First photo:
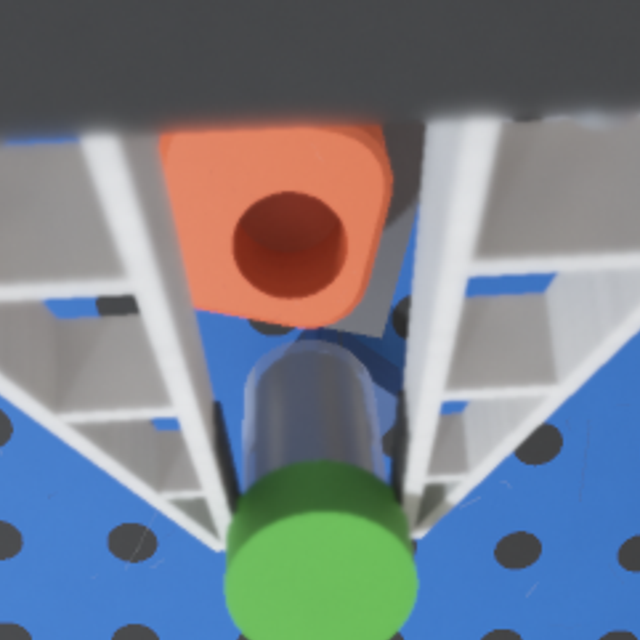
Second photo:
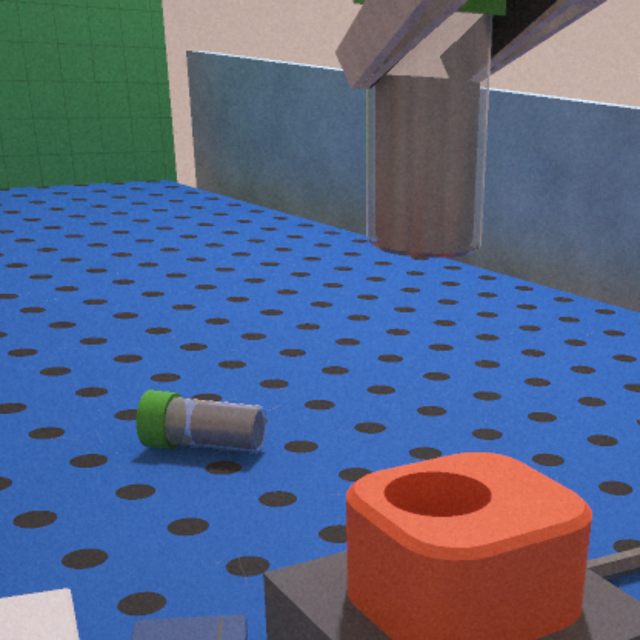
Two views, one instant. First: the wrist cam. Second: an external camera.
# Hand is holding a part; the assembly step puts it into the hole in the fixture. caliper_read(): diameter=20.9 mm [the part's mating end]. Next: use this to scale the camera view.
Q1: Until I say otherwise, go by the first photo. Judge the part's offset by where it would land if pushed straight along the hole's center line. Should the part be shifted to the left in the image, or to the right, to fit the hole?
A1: It should be shifted to the left.
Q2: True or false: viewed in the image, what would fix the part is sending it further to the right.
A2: False
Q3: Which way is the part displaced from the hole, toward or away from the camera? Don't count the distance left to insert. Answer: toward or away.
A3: away
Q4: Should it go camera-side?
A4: Yes.
